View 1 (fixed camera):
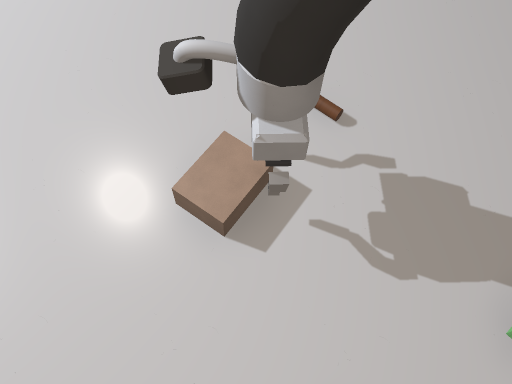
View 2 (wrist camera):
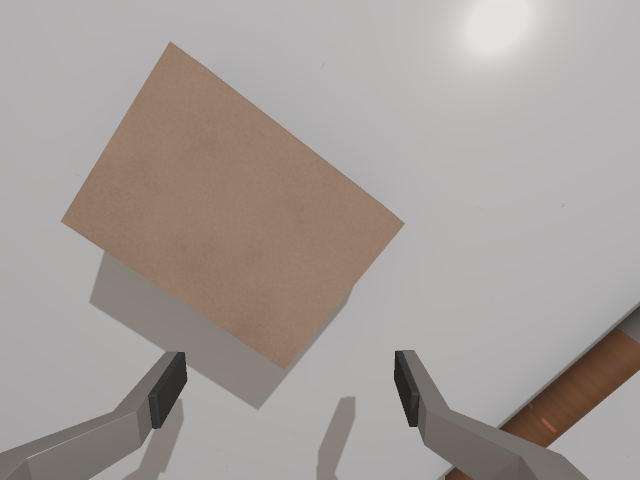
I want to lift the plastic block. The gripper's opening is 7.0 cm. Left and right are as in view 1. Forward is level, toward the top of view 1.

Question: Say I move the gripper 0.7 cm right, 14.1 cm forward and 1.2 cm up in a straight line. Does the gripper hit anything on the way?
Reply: No
